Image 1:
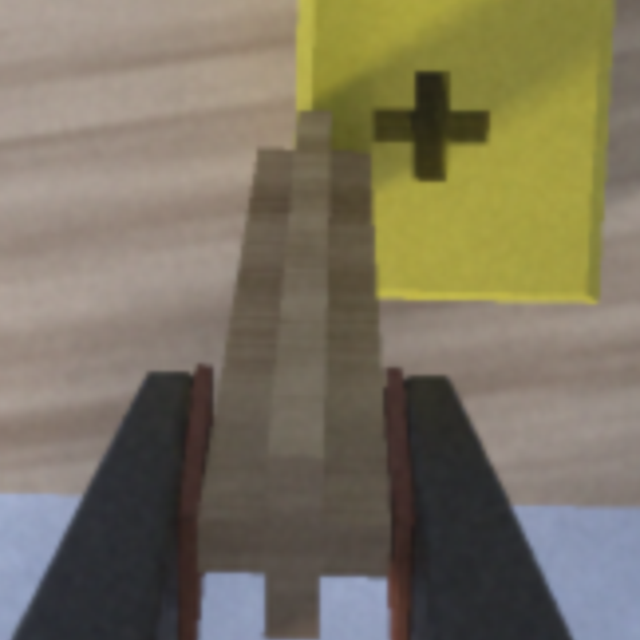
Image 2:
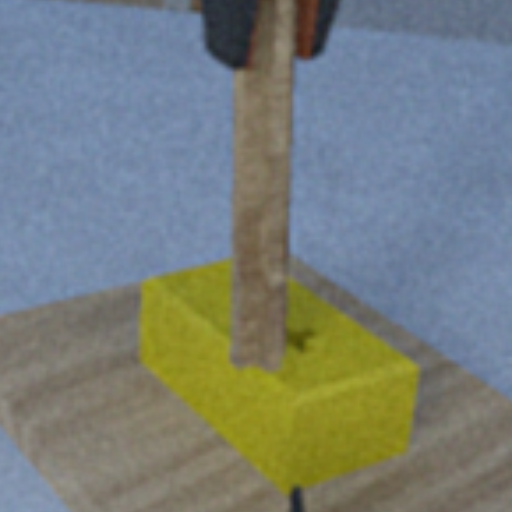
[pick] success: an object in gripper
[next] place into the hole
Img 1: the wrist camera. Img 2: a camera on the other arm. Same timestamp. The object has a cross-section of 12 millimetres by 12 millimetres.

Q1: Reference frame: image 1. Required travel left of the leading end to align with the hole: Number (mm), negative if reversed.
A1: -13
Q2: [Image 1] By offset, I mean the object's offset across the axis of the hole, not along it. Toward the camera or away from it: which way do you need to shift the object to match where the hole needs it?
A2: Toward
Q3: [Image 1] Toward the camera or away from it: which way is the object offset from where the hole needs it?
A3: Away
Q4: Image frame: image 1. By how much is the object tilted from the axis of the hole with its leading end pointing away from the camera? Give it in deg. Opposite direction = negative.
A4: 4.0
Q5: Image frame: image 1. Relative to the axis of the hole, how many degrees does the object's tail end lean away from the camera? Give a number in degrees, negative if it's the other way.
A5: -4.0
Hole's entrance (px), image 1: (431,126)
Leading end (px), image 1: (313,165)
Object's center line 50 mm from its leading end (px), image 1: (304,342)
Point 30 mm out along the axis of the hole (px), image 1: (451,234)
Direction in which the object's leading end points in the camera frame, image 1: [0.03, -0.12, 0.99]
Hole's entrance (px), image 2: (292,338)
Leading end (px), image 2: (258,359)
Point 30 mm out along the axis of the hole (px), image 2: (304,215)
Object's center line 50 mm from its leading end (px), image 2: (262,136)
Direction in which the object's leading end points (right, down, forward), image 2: [0.02, 0.92, 0.39]
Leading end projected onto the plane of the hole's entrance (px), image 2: (257,361)
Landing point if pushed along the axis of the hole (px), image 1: (313,163)
